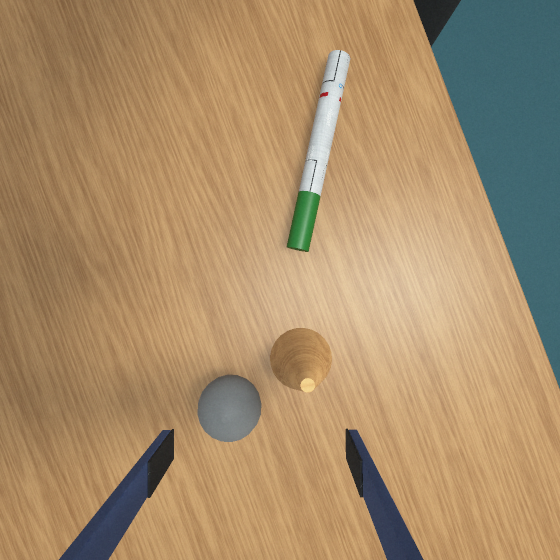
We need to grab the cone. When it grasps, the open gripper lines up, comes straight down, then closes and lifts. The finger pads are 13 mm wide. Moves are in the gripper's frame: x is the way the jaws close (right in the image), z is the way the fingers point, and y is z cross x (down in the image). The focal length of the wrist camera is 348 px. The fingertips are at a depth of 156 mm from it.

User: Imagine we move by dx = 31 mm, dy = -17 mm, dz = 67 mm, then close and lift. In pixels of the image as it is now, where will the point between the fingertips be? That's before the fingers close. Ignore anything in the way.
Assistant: (314, 368)

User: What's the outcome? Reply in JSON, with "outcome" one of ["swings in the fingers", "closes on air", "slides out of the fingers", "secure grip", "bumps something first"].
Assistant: {"outcome": "secure grip"}

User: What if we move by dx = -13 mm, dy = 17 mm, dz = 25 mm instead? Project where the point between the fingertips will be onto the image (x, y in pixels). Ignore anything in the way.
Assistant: (238, 453)

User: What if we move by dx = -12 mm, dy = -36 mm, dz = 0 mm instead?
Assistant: (232, 363)
